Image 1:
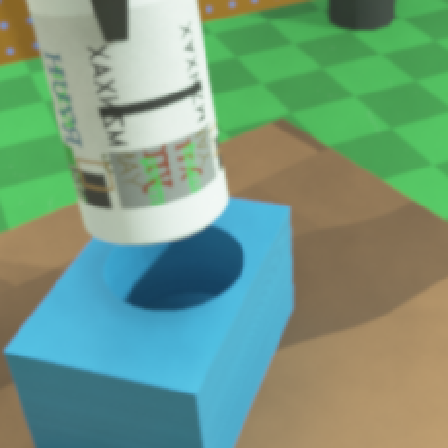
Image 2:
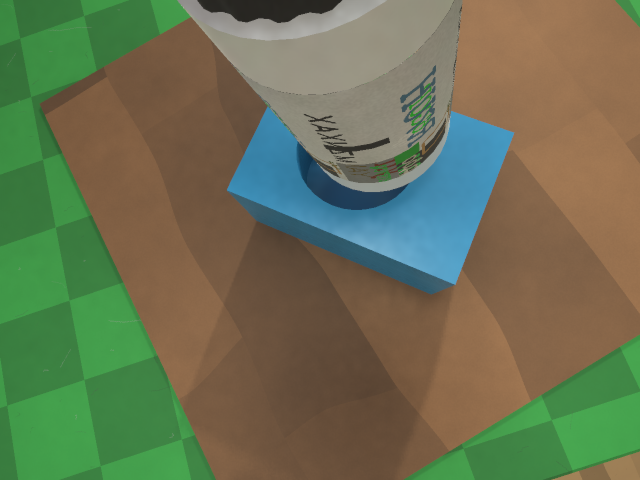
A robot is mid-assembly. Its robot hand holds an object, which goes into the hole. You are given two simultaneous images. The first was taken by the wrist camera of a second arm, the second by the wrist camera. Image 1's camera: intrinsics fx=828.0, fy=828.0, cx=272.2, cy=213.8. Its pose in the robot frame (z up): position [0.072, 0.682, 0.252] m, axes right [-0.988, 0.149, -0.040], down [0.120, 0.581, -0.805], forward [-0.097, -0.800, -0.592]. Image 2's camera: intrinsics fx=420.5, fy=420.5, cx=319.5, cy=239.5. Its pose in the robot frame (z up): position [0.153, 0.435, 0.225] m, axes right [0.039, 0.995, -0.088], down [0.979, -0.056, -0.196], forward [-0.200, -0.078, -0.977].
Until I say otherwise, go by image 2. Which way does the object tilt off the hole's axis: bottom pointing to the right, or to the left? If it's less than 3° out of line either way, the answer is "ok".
Right

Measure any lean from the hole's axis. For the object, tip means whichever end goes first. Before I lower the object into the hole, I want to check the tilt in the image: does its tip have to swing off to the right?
No

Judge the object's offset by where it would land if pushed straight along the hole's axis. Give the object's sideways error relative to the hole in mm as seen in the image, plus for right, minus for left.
+7.3 mm

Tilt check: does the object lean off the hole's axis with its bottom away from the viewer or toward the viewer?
Away

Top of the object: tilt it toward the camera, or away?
Away

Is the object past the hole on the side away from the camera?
No

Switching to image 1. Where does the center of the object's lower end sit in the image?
(157, 212)

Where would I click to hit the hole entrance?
(174, 262)

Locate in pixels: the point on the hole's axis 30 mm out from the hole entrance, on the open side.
(165, 197)

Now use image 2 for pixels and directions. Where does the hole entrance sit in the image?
(357, 150)

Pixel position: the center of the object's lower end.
(377, 125)

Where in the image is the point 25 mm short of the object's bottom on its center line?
(366, 93)

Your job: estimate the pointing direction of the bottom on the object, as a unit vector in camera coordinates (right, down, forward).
[0.25, 0.13, 0.96]

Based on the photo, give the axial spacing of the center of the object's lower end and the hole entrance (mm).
28.7

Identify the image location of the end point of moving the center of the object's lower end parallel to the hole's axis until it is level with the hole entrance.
(374, 156)

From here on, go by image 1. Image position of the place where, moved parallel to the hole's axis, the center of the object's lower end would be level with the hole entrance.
(166, 275)

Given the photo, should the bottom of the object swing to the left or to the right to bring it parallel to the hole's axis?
Left

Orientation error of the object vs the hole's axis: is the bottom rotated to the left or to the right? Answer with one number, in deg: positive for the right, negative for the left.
2.8
